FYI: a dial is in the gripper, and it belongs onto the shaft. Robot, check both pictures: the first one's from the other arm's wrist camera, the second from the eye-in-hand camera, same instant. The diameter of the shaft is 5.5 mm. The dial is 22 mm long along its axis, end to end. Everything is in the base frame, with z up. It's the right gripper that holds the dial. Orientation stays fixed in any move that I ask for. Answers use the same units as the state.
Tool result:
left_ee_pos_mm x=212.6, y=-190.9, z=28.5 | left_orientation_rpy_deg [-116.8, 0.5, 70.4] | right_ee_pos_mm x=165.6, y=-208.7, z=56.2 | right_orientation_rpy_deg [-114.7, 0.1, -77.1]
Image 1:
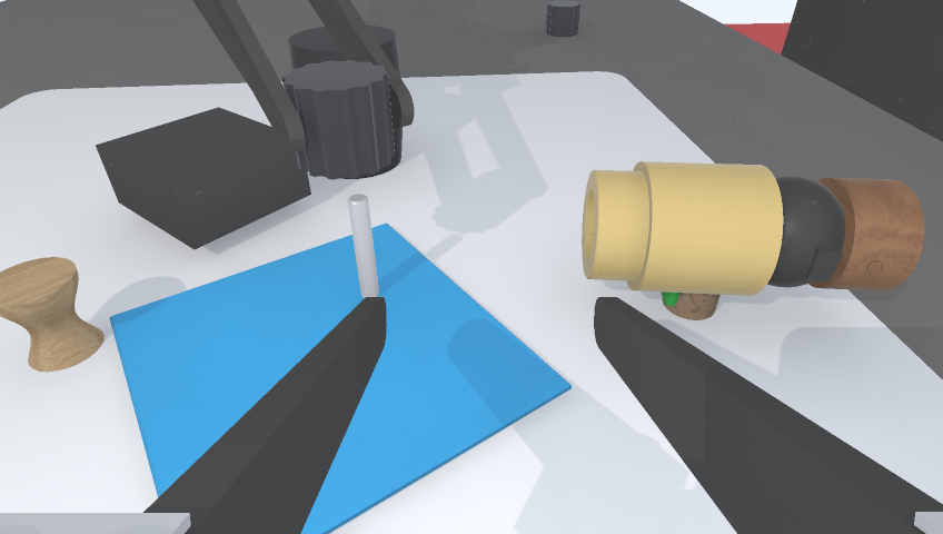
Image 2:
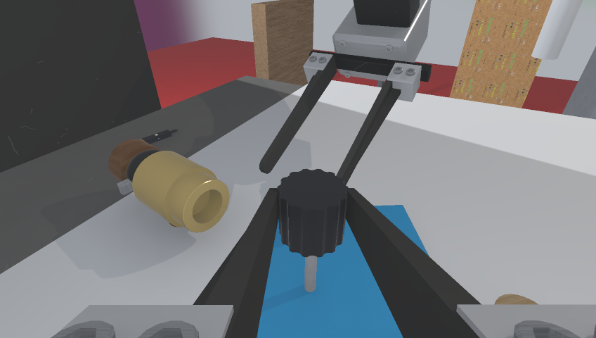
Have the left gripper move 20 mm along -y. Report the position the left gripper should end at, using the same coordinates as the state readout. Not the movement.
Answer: x=212.6, y=-210.9, z=28.5
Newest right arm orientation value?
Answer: [-114.7, 0.1, -77.1]
